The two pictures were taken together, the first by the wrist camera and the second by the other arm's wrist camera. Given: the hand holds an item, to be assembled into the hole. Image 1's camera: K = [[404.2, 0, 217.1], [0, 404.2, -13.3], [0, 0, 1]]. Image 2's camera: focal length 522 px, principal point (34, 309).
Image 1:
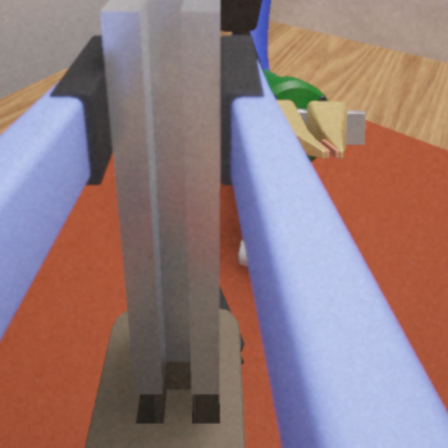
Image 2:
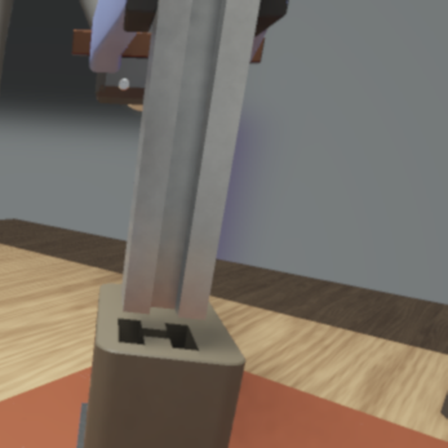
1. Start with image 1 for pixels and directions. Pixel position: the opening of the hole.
(181, 373)

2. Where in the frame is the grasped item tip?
(180, 345)

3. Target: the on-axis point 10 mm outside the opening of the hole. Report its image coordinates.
(180, 350)

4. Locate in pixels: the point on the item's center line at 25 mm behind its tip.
(178, 285)

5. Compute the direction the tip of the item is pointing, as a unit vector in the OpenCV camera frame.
[0.00, 0.96, 0.29]

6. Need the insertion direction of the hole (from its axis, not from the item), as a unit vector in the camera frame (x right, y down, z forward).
[0.00, 0.96, 0.29]

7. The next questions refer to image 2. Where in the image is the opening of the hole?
(155, 333)

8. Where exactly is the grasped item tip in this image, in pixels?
(160, 304)

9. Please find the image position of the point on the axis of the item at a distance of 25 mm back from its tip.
(171, 224)

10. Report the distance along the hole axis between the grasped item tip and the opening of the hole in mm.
10.1 mm

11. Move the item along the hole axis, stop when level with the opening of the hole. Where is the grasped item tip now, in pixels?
(155, 334)

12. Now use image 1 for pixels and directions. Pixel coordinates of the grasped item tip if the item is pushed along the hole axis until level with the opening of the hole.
(181, 368)

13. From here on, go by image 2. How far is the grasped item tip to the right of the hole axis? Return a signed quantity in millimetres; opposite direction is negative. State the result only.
0.2

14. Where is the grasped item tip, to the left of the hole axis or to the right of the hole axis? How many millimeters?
0.2 mm right

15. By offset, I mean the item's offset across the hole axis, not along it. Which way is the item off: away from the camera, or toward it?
toward

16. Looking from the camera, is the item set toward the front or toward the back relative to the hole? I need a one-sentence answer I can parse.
It is set toward the front.
